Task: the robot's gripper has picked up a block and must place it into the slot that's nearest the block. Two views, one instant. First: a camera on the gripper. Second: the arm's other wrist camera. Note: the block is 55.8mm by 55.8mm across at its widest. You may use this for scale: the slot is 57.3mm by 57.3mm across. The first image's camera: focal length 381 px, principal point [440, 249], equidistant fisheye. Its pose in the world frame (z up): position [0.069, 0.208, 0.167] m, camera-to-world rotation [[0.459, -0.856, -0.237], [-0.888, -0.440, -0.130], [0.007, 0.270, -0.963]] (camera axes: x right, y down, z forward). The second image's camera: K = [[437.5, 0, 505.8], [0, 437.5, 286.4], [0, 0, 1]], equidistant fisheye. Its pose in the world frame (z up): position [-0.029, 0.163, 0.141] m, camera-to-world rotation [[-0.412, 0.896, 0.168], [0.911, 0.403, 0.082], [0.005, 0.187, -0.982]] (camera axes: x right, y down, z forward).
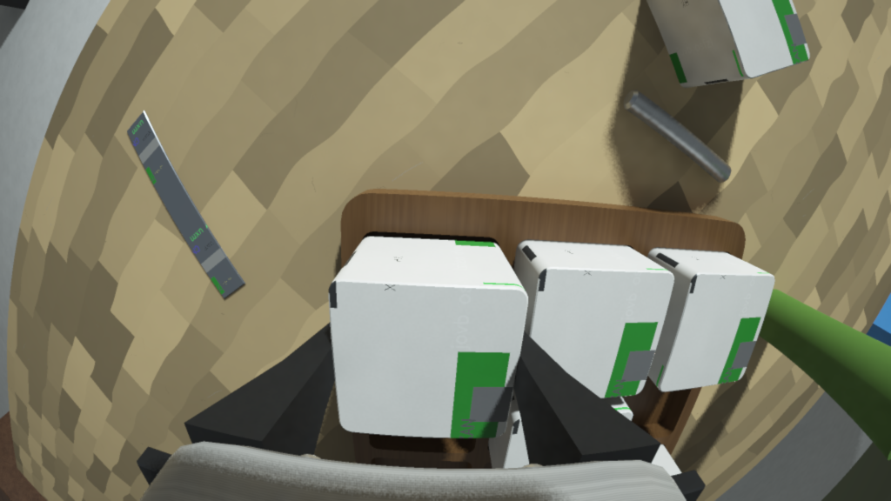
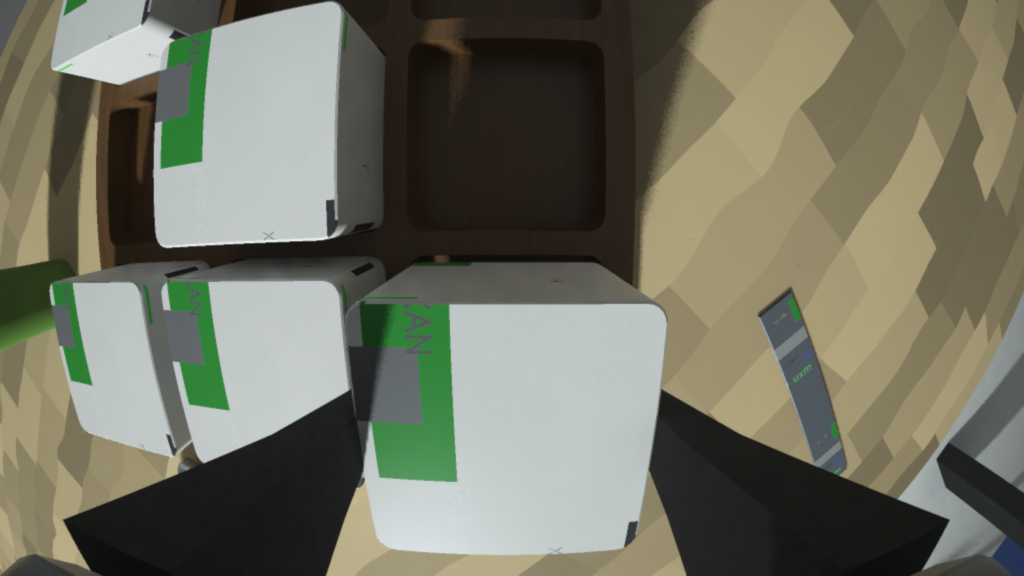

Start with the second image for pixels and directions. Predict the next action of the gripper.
It's lined up and straight, so push it straight in.
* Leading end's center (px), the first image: [427, 304]
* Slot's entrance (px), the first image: [428, 298]
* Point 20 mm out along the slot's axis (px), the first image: [427, 319]
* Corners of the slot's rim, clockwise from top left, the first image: [361, 230], [500, 237], [487, 357], [364, 351]
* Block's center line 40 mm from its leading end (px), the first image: [425, 355]
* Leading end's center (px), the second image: [506, 359]
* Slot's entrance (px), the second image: [506, 350]
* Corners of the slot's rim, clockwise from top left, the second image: [407, 255], [604, 255], [593, 431], [418, 431]
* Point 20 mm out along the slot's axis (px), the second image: [506, 375]
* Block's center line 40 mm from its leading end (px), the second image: [506, 427]
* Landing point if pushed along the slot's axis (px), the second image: [506, 351]
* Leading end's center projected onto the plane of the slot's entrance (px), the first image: [428, 298]
